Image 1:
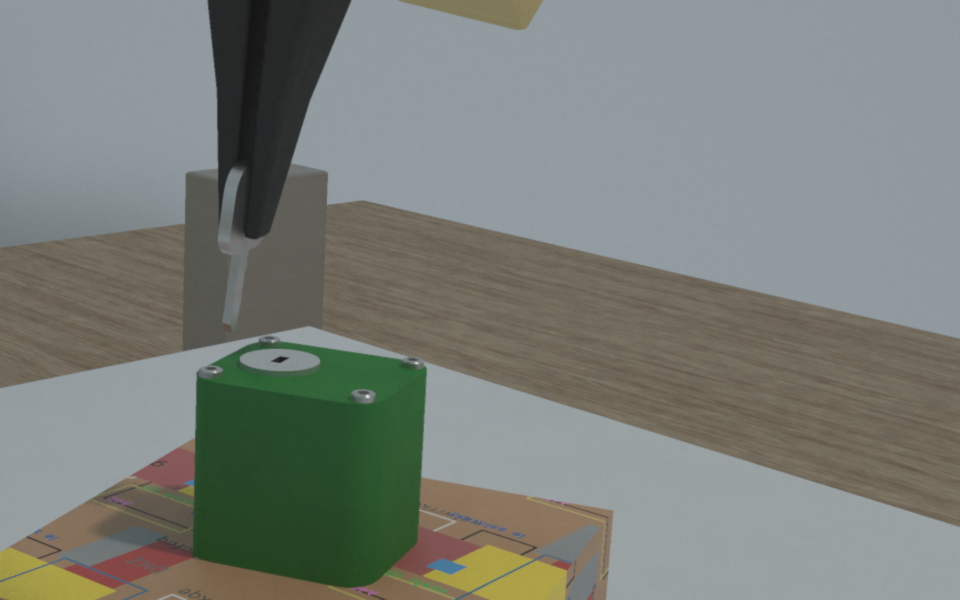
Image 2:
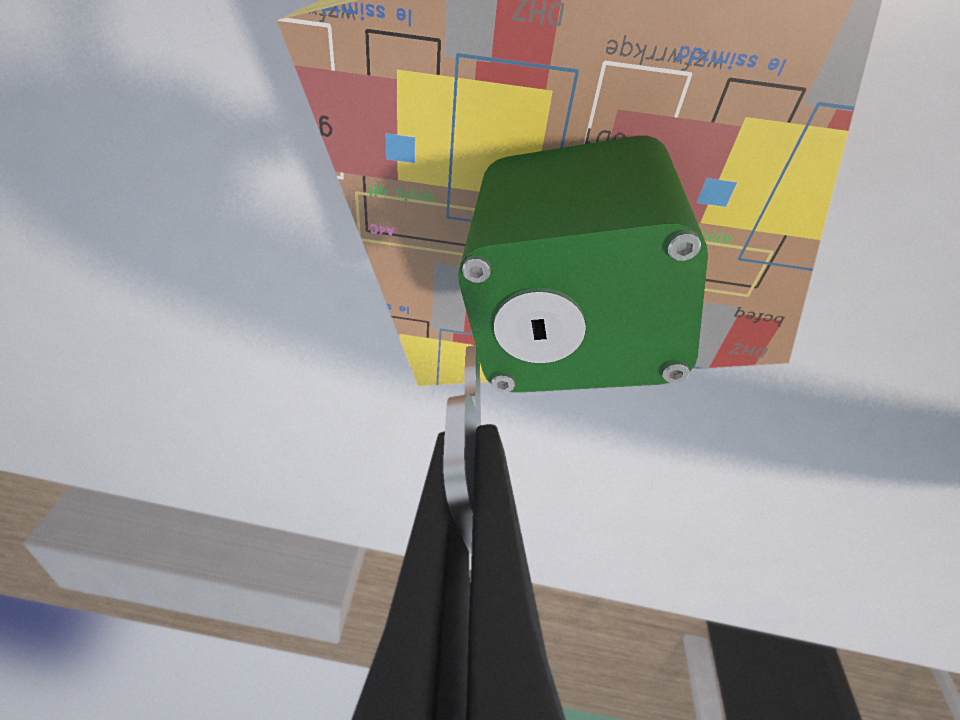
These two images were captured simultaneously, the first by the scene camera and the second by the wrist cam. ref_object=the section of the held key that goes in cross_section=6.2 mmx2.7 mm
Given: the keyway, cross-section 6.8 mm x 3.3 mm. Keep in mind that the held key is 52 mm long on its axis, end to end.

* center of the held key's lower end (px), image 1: (229, 330)
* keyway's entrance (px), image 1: (280, 359)
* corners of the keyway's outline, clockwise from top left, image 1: (269, 361), (279, 356), (290, 357), (280, 363)
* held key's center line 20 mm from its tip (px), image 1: (238, 266)
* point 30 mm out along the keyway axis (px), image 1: (283, 260)
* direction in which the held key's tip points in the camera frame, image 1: [-0.17, 0.94, 0.28]
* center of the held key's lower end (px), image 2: (471, 348)
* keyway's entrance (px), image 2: (539, 329)
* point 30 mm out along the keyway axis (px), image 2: (535, 417)
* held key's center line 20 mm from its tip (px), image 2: (471, 405)
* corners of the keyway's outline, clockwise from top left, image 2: (530, 319), (543, 318), (547, 339), (534, 340)
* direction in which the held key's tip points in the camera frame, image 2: [0.00, -0.66, 0.75]
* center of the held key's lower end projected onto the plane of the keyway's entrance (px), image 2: (474, 332)
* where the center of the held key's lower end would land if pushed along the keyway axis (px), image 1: (229, 351)
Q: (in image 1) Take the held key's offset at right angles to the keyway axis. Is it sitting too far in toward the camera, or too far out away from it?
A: Too far out away from it
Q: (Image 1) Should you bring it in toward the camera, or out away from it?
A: In toward the camera
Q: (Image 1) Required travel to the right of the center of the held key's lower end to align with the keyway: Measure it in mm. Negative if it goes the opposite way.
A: +15.0
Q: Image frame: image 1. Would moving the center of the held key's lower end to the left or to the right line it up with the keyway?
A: right
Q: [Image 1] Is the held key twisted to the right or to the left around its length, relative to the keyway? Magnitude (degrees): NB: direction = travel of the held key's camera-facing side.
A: 2 deg right
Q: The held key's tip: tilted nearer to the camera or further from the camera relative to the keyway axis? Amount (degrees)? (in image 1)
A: 4 deg further
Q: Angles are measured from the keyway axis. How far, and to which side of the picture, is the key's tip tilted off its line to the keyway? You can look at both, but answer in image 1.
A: 6° to the left
